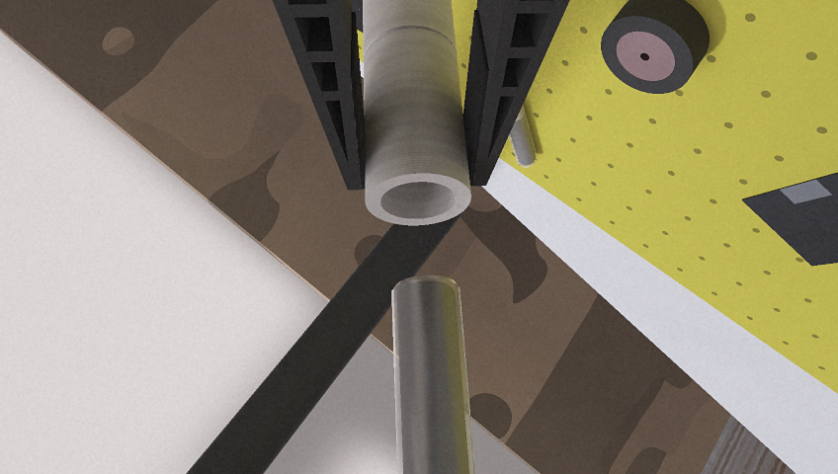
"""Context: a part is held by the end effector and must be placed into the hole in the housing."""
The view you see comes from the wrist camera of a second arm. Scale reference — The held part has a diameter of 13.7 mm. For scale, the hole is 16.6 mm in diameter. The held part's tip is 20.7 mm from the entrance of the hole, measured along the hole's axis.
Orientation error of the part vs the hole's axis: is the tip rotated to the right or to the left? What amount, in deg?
0 degrees
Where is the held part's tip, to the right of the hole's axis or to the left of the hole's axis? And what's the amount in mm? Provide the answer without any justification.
Right, 0.4 mm
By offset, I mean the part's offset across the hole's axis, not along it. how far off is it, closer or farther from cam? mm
closer, 1.8 mm
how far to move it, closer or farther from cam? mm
farther, 1.8 mm
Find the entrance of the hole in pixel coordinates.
(418, 201)
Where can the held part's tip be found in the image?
(425, 286)
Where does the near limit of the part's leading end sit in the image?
(424, 275)
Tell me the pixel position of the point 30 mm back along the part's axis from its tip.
(434, 442)
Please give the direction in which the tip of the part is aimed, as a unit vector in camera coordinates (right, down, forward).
[-0.05, -0.90, 0.44]
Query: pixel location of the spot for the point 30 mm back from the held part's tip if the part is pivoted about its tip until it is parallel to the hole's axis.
(434, 442)
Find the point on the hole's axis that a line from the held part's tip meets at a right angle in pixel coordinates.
(423, 290)
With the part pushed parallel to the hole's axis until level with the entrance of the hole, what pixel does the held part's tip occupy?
(420, 197)
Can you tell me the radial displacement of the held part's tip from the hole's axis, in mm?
1.9 mm
